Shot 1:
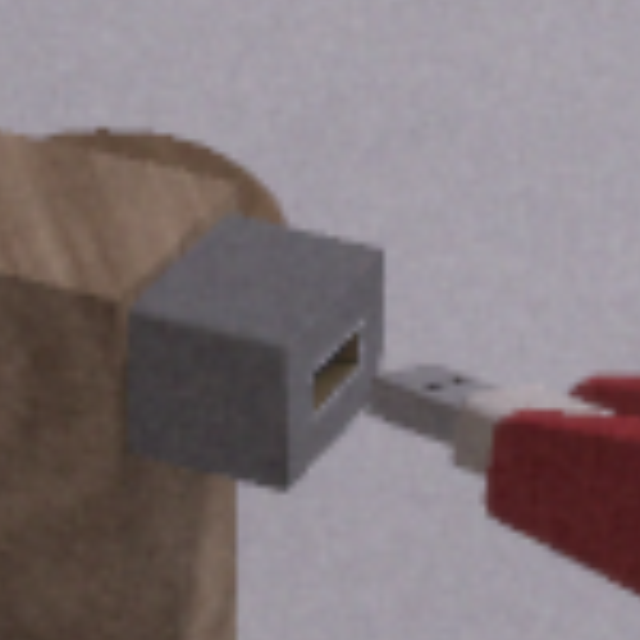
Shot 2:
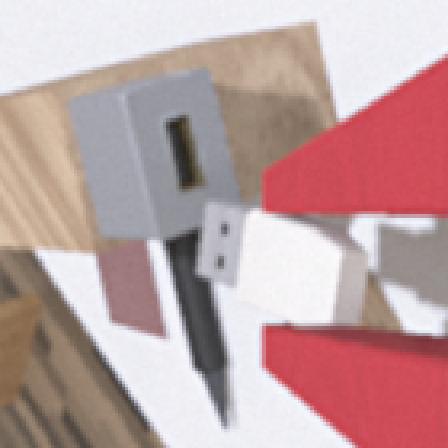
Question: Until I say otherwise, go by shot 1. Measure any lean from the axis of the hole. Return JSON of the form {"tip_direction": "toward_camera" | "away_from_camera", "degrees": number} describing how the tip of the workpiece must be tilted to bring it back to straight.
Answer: {"tip_direction": "toward_camera", "degrees": 10}

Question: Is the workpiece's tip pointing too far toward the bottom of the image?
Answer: No

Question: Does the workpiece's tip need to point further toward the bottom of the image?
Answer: Yes

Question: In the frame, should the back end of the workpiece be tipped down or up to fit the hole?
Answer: up

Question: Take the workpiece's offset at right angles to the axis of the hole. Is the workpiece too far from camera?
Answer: No

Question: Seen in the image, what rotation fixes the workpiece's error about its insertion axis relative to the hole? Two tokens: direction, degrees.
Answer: anticlockwise 17

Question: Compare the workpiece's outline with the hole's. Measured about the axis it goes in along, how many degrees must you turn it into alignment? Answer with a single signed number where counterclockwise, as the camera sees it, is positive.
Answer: +17 degrees

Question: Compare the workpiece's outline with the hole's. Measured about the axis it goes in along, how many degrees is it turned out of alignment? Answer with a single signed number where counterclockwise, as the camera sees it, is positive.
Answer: -17 degrees
